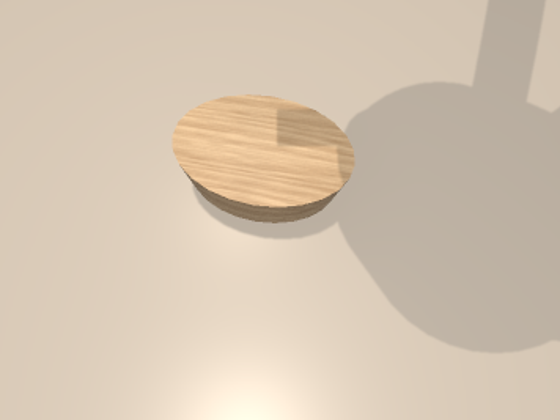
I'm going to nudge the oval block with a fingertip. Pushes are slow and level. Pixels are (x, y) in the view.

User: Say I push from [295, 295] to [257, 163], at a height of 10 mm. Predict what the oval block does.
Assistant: It slides along with almost no turn.
